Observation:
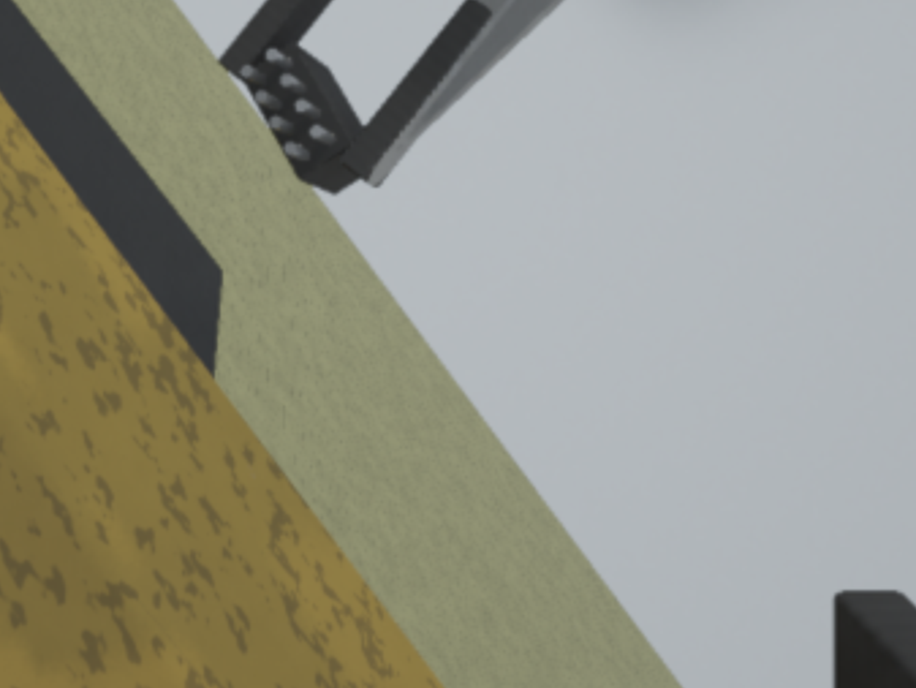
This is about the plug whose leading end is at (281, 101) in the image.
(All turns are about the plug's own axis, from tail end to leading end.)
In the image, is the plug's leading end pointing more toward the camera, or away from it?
Toward
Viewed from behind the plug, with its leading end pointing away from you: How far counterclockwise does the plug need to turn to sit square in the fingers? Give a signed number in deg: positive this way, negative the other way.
-20
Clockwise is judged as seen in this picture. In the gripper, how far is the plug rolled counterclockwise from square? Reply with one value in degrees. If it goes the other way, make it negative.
-20
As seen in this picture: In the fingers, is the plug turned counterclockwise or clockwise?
Clockwise
